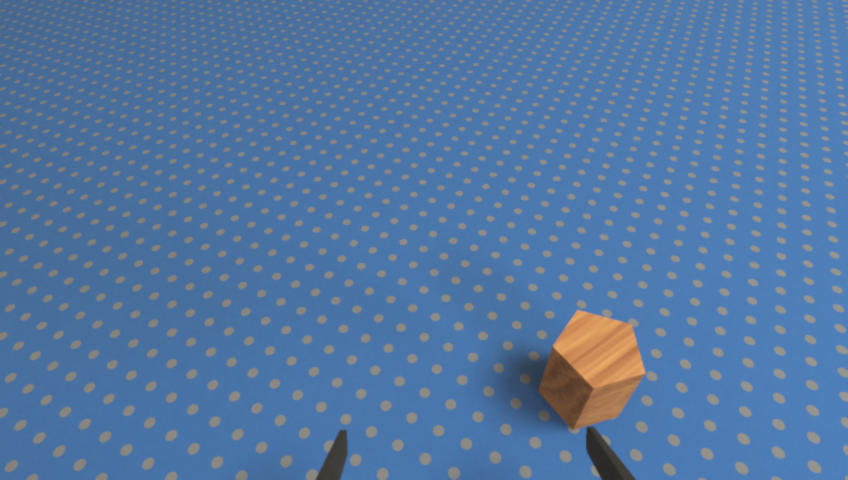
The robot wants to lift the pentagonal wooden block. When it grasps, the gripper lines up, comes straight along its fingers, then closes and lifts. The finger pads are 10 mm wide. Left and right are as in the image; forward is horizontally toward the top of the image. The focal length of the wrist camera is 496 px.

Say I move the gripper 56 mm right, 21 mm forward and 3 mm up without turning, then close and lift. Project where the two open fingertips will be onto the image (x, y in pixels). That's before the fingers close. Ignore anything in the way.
(502, 377) and (728, 374)

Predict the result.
The fingers miss it, and close on air.
